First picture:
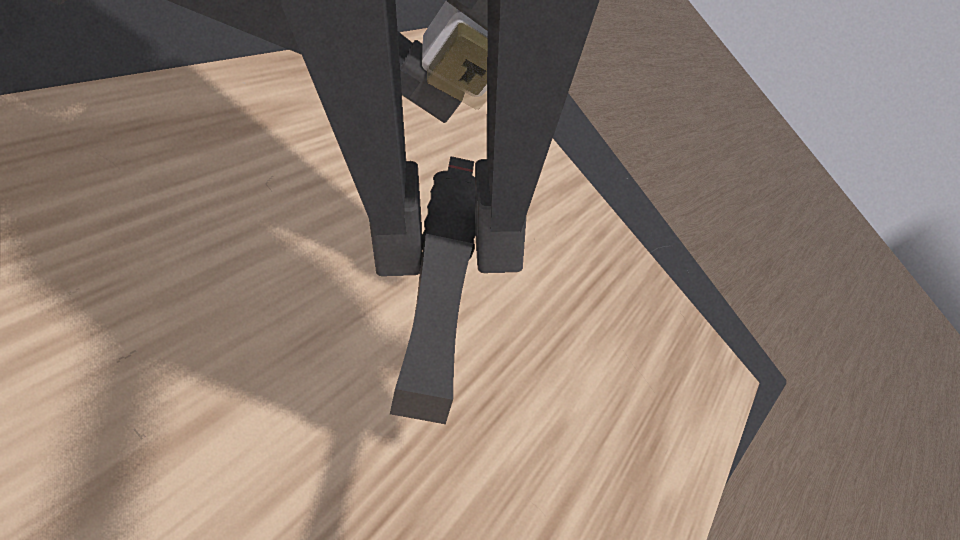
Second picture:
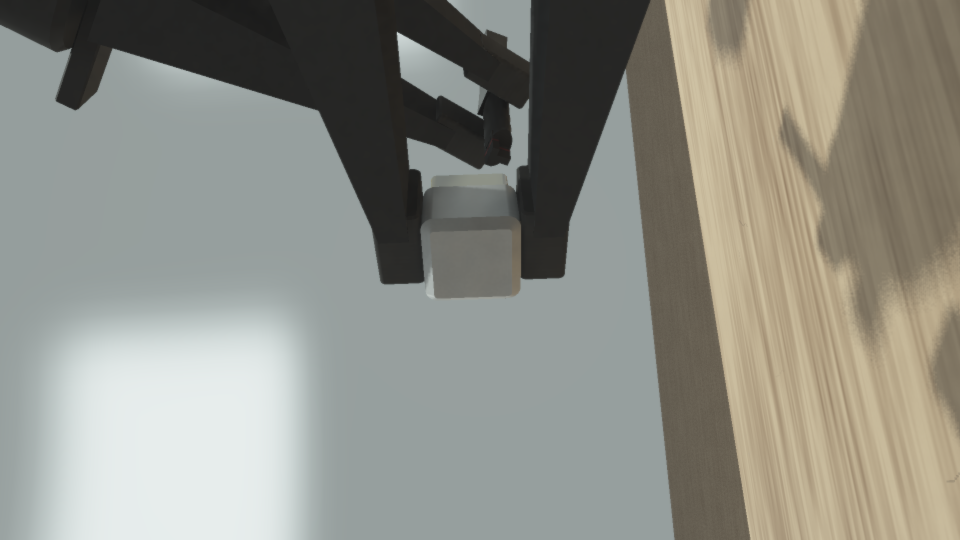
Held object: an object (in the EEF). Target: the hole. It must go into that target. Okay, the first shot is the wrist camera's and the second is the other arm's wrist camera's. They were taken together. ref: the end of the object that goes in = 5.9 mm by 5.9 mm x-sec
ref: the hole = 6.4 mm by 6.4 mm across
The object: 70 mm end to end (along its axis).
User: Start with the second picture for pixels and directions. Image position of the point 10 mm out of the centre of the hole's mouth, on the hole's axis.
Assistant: x=469, y=186
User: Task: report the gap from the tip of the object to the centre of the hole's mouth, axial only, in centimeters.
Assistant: 2.86
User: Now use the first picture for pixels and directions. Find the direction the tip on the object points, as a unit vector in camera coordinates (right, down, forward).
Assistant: [0.08, -0.69, 0.72]
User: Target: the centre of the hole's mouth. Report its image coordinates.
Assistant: x=469, y=74
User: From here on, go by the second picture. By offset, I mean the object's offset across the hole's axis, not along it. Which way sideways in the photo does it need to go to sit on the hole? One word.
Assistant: left
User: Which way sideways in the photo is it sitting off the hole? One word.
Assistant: right
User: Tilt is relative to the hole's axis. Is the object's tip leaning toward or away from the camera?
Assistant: It's leaning away from the camera.
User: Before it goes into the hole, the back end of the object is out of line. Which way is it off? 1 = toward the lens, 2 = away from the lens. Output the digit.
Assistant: 1
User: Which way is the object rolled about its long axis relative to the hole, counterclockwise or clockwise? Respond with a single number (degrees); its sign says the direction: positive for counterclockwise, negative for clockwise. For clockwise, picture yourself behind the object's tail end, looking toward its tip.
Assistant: 23
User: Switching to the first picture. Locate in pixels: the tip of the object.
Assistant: x=460, y=167
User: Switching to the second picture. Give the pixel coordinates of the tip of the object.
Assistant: x=499, y=159
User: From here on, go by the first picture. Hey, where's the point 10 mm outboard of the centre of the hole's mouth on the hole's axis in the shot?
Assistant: x=470, y=96
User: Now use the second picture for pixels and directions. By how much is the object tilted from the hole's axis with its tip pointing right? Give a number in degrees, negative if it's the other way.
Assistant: -1
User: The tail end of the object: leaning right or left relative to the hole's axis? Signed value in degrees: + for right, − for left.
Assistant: 1
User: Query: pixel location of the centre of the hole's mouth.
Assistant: x=470, y=207
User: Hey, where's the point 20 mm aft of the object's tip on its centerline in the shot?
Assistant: x=496, y=121
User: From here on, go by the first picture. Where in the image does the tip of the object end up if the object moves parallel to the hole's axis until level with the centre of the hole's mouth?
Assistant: x=458, y=99
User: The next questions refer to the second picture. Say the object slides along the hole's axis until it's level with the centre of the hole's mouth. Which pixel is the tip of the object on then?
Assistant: x=505, y=213
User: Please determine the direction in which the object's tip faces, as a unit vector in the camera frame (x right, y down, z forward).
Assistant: [0.02, 0.66, -0.75]
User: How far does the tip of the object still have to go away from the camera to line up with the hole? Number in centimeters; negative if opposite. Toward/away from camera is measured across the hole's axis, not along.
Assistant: -0.23
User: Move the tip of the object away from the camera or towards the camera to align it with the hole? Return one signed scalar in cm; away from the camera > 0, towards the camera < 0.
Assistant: -0.23
